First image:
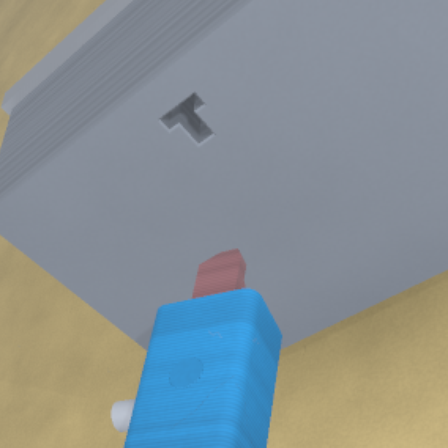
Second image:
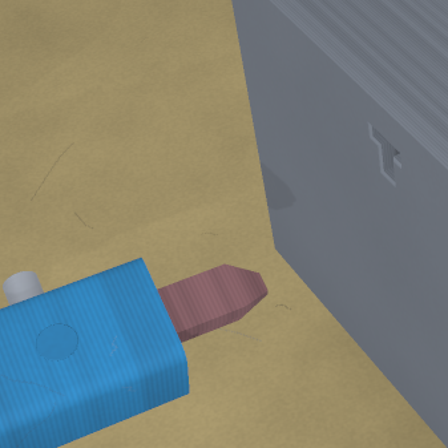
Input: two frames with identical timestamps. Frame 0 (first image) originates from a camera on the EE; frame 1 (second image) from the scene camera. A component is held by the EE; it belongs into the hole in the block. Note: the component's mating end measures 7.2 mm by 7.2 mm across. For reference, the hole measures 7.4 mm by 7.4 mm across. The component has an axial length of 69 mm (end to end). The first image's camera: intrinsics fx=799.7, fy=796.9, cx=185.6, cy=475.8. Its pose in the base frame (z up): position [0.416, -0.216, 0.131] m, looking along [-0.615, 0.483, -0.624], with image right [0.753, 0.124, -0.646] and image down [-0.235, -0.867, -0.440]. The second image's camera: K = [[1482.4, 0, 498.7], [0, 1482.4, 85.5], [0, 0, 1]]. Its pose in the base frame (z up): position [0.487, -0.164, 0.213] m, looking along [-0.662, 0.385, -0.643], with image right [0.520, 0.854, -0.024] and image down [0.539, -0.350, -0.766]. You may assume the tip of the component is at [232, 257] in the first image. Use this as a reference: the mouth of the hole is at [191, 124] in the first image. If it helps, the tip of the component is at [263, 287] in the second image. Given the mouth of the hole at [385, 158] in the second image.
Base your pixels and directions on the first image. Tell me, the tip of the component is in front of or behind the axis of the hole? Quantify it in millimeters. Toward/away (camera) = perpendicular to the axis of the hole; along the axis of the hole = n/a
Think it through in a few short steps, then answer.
The first image: tip at [232, 257], hole at [191, 124]
The second image: tip at [263, 287], hole at [385, 158]
Let g be the gap along the axis, d the offset away from the first image's camera, and s the offset to the right in the first image
s ≈ 8.0 mm
In the first image it looks 18.6 mm out along the axis: 0.56 g + 0.83 d - 0.04 s = 18.6
In the second image it looks 22.6 mm out along the axis: 0.93 g + 0.36 d - 0.01 s = 22.6
Solving: g = 21.1 mm, d = 8.6 mm
Answer: 8.6 mm behind
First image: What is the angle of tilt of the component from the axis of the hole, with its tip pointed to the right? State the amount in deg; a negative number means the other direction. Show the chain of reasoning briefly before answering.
Tip at [232, 257]
30 mm back along its center line: [203, 411]
If it were straight, that would be at [226, 406]
The difference has a component of 23.3 px to the left
At about 7.15 px/mm, that's 23.3 / 7.15 = 3.3 mm
Its tail end leans asin(3.3 / 30) = 6° that way, so its tip points to the right
Answer: 6
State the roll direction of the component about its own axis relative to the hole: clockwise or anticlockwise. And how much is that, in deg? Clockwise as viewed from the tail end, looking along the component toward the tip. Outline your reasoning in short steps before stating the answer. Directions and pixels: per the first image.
Across its tip, its midline runs from [224, 258] to [241, 255]
Matched to the hole, that would run from [225, 260] to [240, 253]
So it's rolled about 15° clockwise
Answer: 15° clockwise
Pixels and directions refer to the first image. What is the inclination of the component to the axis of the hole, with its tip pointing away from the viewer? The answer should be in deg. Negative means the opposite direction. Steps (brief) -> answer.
If it were straight, the component would be seen about 42° from end-on
It's seen about 45° from end-on
Its tail end leans 45 - 42 = 3° away from the viewer, so its tip points toward the viewer
Answer: -3
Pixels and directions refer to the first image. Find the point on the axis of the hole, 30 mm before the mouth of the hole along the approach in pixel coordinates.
[180, 250]
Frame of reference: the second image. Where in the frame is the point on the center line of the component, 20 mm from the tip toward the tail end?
[121, 342]
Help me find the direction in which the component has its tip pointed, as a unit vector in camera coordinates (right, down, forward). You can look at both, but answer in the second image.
[0.87, -0.31, 0.39]
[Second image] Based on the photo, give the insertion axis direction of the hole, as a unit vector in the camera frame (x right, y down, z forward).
[0.81, -0.40, 0.44]
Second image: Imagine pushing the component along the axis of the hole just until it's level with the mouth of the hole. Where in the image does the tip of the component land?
[392, 220]
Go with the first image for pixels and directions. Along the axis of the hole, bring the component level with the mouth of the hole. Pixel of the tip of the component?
[236, 172]
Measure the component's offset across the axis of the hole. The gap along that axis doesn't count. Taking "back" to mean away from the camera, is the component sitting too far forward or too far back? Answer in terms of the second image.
too far back
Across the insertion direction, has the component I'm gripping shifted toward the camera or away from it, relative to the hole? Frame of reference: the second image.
It has shifted away from the camera.
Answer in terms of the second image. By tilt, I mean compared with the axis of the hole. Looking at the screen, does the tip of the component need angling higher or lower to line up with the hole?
Higher
